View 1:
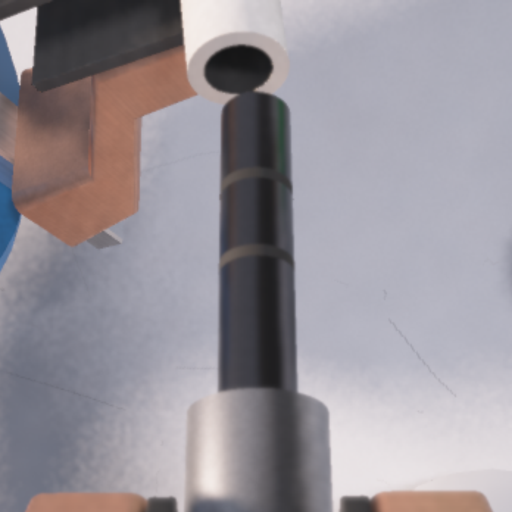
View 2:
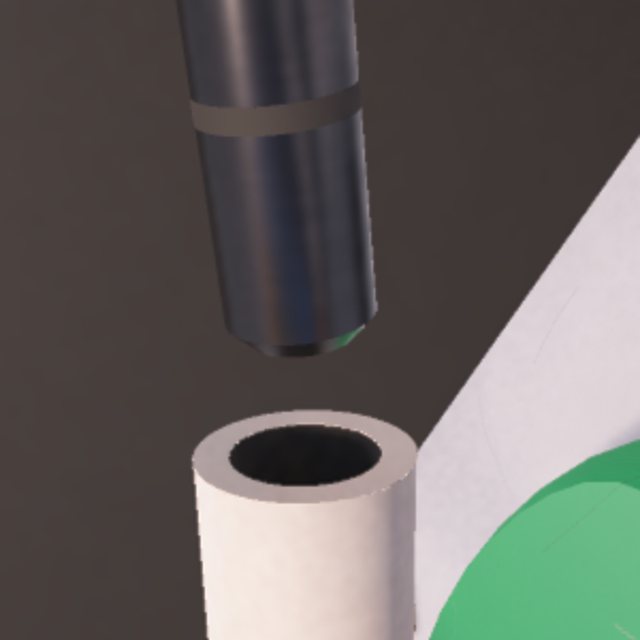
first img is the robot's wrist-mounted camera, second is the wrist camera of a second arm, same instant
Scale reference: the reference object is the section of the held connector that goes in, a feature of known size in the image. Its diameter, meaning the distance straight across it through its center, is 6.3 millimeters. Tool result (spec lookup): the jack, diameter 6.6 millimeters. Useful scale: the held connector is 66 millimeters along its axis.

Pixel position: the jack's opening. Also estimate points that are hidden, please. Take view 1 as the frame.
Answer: (238, 70)
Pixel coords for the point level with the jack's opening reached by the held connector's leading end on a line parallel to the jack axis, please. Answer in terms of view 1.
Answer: (250, 65)
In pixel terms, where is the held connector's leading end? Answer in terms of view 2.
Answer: (302, 335)
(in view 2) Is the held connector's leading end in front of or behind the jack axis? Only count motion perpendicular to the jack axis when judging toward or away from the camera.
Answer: Behind
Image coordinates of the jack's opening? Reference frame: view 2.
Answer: (305, 454)
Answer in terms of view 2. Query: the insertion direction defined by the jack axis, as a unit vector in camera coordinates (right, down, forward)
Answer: [0.02, 0.87, 0.49]
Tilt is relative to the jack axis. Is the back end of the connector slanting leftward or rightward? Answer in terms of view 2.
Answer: It slants leftward.
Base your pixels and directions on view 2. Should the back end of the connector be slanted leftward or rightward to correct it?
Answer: It should be slanted rightward.
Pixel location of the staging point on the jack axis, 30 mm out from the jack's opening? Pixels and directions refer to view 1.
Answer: (272, 365)
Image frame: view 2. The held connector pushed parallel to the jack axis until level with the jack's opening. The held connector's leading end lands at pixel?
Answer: (306, 442)
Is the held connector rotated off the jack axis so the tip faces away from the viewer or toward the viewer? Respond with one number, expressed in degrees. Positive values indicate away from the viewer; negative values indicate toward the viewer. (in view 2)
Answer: 3.9
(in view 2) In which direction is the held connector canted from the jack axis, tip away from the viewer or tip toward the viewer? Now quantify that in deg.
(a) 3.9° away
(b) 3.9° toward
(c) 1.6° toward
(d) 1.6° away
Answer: a
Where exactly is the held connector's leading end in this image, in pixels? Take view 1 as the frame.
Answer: (255, 108)
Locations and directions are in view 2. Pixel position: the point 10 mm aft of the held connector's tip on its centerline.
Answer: (274, 86)
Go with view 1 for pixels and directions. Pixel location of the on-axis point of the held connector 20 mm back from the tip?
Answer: (257, 301)
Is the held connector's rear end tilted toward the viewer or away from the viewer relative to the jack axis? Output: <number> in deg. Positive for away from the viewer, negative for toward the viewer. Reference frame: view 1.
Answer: -2.5
